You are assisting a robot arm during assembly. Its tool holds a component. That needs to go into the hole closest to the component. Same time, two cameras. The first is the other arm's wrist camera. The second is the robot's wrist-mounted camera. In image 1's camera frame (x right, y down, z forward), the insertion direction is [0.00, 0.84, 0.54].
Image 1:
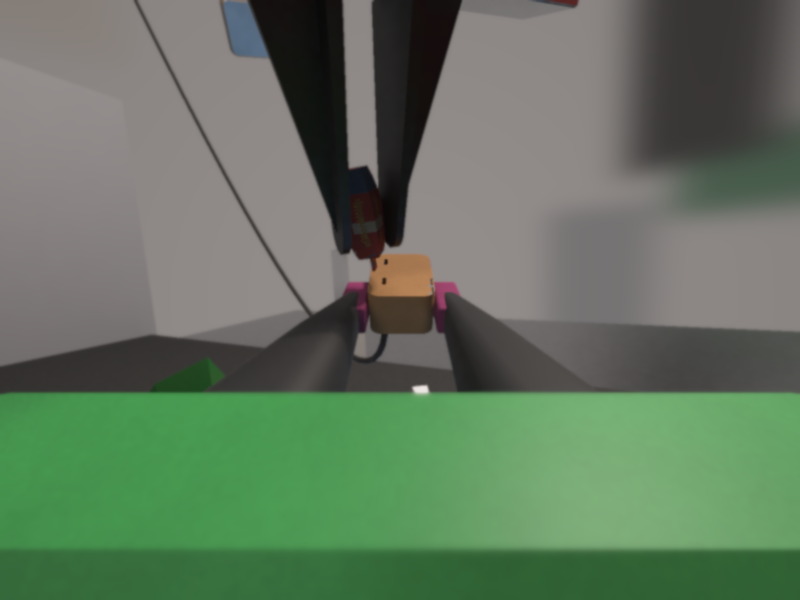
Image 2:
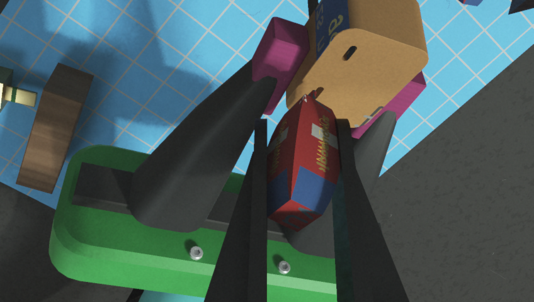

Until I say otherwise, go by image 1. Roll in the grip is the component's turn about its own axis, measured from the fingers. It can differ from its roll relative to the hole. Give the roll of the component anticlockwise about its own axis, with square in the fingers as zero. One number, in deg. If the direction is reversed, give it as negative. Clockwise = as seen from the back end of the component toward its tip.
-33

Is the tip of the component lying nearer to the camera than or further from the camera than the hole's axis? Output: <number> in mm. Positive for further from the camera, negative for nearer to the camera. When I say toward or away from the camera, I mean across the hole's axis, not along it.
3.0

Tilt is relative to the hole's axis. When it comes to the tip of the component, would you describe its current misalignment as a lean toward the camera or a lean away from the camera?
Toward

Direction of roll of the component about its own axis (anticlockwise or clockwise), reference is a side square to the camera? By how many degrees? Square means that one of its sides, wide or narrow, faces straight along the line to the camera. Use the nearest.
Hard to tell from this view: somewhere between 52 deg clockwise and 14 deg clockwise. A closer look or another angle would help.

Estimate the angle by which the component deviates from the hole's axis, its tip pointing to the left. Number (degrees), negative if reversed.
-9
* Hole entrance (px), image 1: (384, 281)
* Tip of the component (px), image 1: (375, 269)
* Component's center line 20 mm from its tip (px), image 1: (363, 219)
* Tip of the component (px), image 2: (309, 95)
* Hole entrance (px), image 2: (317, 93)
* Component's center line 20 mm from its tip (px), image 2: (302, 153)
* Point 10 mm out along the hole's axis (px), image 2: (318, 124)
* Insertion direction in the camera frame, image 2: [0.02, -0.85, 0.52]
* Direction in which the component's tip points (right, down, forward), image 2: [0.14, -0.75, 0.65]
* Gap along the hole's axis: 3.8 mm
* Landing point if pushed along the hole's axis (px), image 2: (309, 83)
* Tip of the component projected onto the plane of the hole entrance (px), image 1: (375, 277)

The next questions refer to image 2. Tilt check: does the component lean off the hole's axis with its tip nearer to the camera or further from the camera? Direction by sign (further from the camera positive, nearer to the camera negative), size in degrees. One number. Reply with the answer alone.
10

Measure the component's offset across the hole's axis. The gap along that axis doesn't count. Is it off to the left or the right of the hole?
left

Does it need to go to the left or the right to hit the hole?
right
